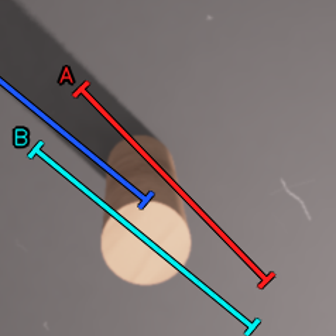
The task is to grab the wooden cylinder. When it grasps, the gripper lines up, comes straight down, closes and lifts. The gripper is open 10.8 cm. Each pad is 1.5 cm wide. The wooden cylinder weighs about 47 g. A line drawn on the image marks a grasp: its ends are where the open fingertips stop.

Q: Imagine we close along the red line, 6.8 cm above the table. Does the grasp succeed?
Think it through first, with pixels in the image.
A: Open fingertips: [81, 89] and [266, 280]
Way in: clear.
The fingers overlap it by 2.8 cm from their tips.
They meet a corner or a slope.
That's too steep for friction to hold.
Answer: No.
